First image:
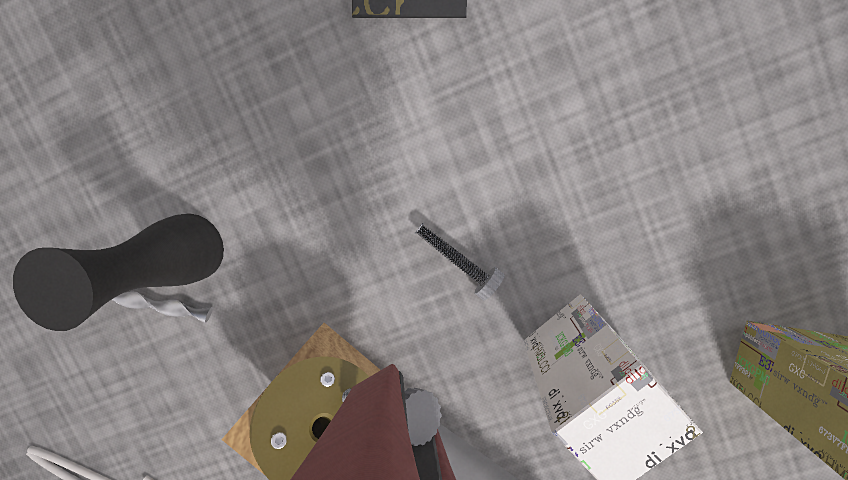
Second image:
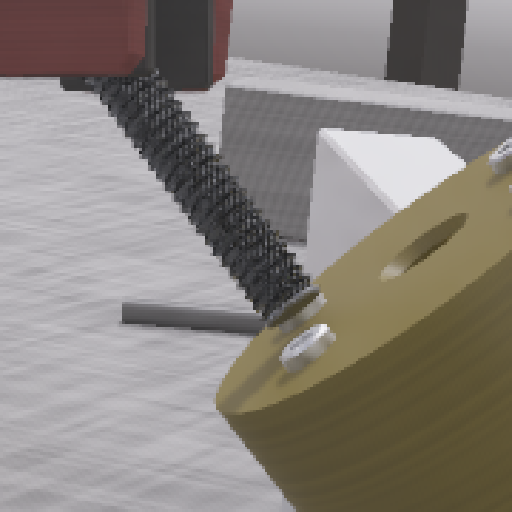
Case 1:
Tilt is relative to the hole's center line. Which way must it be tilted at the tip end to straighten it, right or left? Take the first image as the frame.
right

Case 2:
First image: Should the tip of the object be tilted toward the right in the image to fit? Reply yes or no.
yes

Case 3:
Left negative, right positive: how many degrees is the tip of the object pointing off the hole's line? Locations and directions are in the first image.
-17°

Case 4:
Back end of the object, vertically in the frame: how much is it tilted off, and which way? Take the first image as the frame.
10°, down

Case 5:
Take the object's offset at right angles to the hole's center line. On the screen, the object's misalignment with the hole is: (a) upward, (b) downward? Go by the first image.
(a) upward

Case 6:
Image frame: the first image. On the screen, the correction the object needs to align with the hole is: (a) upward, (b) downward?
(b) downward

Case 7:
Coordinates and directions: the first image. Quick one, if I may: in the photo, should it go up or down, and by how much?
Down, 9.7 mm

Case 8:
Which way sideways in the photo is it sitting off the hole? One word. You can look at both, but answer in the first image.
right
